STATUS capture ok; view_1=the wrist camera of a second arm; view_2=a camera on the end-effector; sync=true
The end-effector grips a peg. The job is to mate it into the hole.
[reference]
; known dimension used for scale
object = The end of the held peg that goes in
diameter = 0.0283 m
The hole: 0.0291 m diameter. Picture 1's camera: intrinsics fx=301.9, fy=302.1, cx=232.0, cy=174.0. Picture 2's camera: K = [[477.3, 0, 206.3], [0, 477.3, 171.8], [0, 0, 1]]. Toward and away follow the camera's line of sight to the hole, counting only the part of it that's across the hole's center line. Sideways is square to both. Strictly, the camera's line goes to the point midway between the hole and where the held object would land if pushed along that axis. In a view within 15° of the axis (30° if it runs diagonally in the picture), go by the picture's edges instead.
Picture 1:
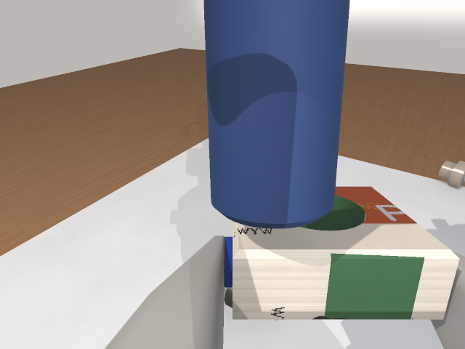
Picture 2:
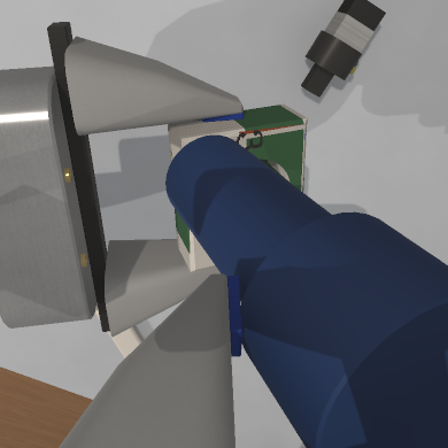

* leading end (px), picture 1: (270, 206)
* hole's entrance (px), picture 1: (316, 208)
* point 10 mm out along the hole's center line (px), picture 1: (318, 177)
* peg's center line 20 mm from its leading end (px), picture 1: (272, 121)
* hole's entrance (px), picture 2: (254, 196)
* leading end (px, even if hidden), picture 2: (206, 175)
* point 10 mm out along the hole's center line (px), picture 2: (266, 209)
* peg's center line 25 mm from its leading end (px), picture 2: (240, 210)
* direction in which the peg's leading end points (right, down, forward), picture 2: [-0.37, -0.37, 0.85]
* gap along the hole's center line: 10 mm
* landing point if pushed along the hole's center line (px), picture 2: (197, 163)
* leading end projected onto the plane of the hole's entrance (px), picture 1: (269, 243)
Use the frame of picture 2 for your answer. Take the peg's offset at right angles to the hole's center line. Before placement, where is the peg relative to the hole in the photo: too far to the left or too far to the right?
It's too far to the left.
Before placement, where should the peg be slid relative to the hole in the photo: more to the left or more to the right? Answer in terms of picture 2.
It should be slid more to the right.
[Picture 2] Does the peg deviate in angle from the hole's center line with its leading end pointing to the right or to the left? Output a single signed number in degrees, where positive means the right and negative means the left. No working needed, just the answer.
-3
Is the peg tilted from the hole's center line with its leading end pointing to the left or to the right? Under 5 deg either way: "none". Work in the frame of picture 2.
none
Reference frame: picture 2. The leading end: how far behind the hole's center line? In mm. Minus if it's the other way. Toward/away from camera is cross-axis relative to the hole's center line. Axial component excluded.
-26
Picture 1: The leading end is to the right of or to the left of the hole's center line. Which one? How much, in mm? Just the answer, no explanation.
left, 12 mm
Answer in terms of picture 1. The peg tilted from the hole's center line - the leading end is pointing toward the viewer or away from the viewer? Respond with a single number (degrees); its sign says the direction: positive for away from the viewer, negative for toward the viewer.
-2
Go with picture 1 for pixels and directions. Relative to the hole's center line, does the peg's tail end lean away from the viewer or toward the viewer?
away
